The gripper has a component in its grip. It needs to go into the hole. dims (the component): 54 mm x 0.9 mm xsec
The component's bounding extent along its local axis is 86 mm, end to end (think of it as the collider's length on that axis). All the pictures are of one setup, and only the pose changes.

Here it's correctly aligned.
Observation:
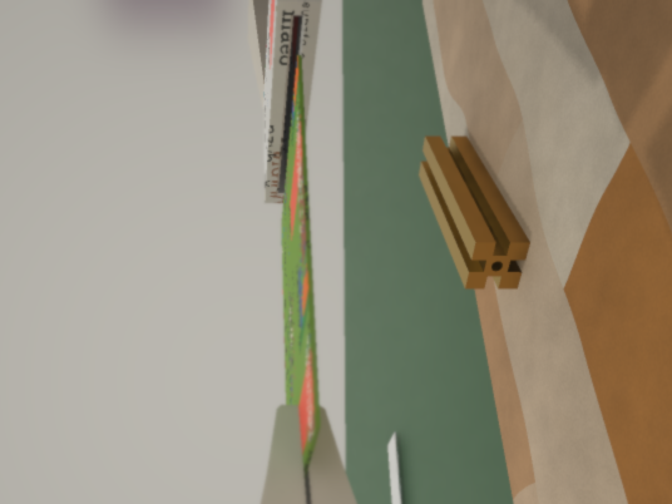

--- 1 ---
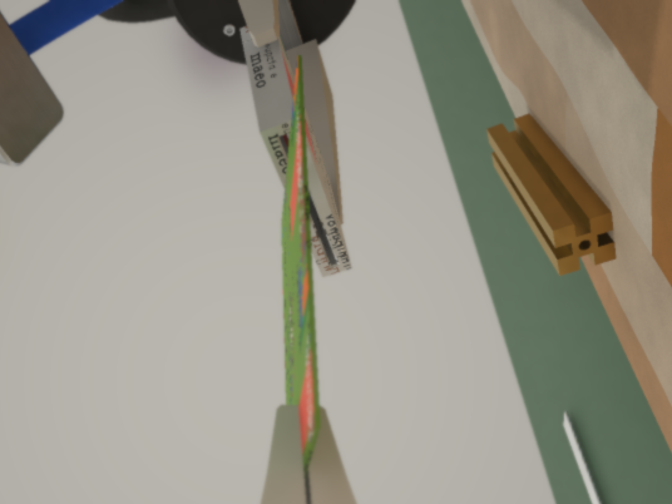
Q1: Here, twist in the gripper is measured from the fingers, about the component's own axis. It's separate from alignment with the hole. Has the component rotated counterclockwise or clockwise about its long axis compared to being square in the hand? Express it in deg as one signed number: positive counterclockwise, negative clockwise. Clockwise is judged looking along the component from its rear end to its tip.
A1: 0

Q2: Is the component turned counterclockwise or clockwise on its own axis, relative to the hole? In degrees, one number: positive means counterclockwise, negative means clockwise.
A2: -21

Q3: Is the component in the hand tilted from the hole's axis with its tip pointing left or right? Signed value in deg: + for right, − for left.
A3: +8

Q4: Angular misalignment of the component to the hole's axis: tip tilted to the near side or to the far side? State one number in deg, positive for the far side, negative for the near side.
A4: -1

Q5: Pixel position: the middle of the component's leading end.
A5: (289, 150)

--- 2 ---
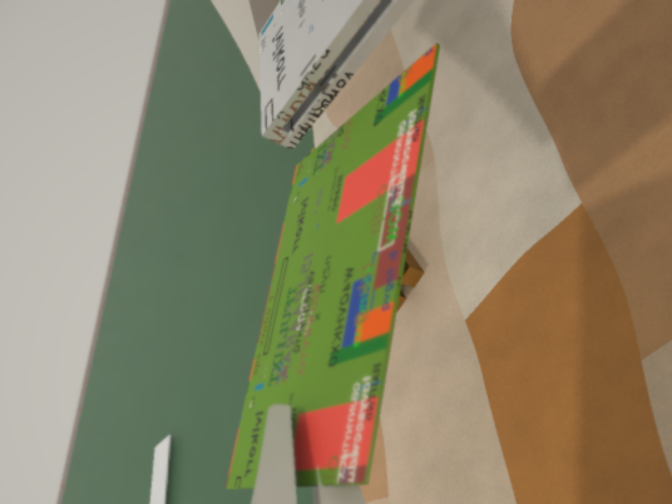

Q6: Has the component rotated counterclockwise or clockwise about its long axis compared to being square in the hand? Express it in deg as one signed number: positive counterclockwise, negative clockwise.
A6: -25

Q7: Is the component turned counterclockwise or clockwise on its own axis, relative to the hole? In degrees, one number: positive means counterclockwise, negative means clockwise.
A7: +2

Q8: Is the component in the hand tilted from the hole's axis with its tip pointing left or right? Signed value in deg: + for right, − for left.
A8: +15

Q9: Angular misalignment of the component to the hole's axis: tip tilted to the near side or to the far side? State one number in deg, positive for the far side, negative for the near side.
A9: -10

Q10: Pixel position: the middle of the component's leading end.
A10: (357, 113)

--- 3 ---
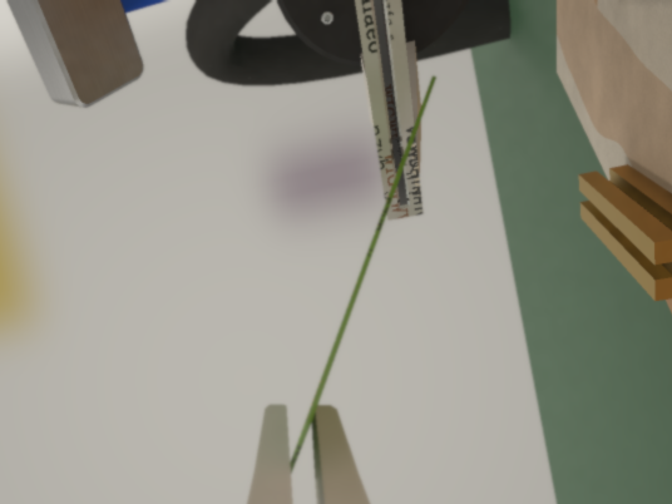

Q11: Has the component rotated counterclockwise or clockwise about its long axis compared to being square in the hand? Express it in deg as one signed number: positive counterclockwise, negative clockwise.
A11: -3

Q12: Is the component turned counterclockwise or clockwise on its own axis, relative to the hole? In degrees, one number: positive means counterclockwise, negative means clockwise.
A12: -23

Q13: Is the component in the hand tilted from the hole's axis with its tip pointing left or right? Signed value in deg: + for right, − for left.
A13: +19

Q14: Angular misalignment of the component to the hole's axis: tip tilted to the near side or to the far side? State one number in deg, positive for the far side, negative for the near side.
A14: -6

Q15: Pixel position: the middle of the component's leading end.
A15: (400, 168)

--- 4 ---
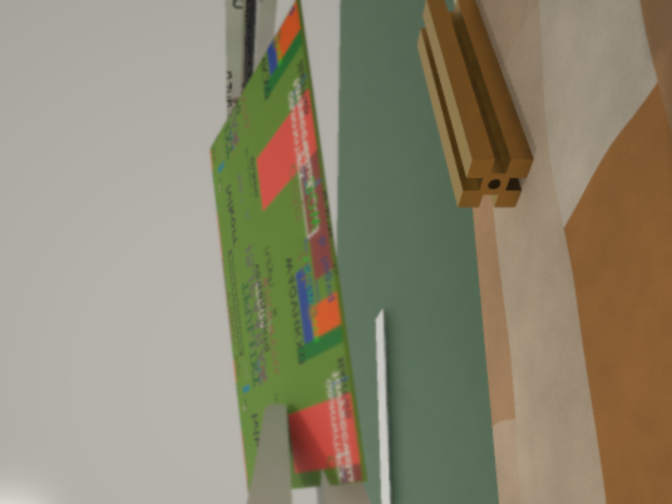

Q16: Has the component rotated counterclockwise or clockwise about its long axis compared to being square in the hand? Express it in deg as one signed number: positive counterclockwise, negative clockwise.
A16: -19

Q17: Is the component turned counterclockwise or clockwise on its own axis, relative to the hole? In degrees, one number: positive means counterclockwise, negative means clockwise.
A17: -18

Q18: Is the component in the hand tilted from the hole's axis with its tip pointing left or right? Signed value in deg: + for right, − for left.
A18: -6

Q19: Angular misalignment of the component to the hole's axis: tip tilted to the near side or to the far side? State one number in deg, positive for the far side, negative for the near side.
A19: -4

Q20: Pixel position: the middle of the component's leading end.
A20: (247, 86)

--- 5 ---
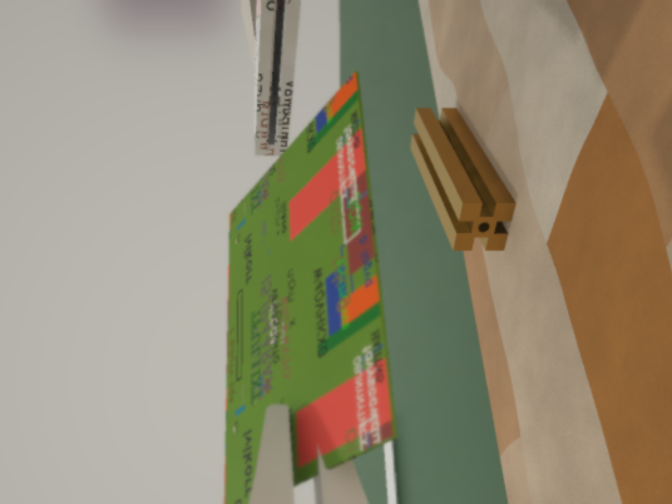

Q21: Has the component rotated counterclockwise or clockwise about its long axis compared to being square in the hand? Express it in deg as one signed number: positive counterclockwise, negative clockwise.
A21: -30

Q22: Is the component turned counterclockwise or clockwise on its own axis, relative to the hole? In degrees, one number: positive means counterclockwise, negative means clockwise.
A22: -30

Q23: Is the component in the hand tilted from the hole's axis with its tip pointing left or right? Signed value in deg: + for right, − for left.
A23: 0

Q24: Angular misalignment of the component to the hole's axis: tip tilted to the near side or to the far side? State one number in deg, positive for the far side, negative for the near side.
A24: 0

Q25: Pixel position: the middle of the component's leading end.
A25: (286, 151)

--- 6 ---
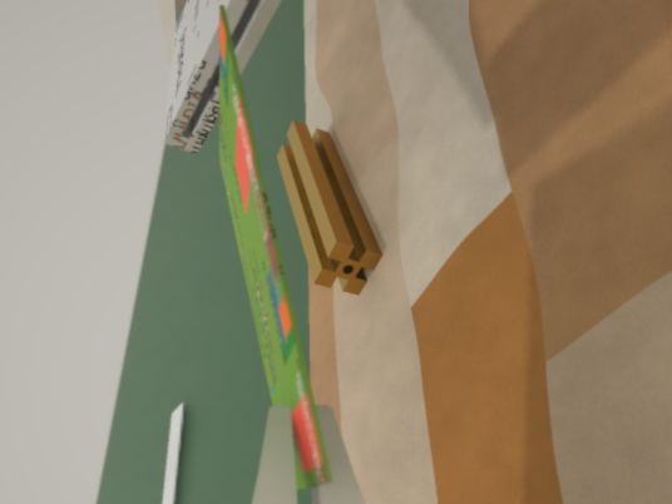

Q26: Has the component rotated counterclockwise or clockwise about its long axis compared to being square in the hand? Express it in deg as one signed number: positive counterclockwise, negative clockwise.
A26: -1

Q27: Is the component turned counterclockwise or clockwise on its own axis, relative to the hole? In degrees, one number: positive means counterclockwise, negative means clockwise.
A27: +23

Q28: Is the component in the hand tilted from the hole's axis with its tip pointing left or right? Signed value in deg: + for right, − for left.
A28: -14

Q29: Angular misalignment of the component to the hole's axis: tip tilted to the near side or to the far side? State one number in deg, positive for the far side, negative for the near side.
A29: -13

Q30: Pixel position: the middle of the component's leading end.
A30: (220, 94)

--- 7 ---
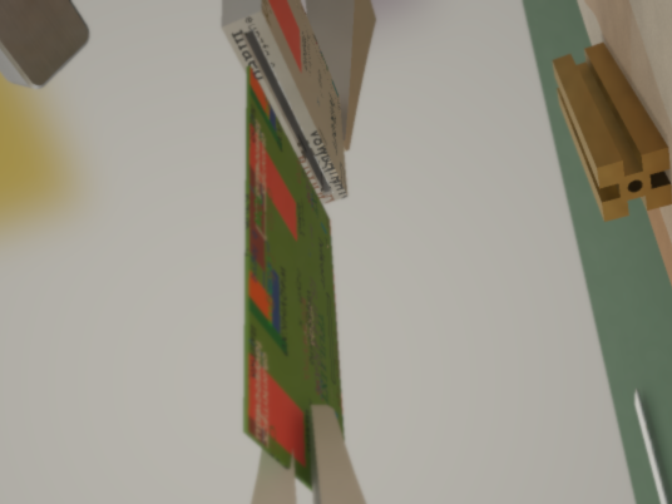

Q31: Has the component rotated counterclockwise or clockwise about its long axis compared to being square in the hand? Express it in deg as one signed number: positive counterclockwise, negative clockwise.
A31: +26

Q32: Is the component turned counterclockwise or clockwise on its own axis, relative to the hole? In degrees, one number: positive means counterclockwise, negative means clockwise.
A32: 0

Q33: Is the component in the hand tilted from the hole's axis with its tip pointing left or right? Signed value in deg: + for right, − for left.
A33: 0

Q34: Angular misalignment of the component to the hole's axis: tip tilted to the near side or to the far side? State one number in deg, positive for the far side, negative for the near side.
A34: 0

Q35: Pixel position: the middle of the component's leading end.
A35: (293, 152)
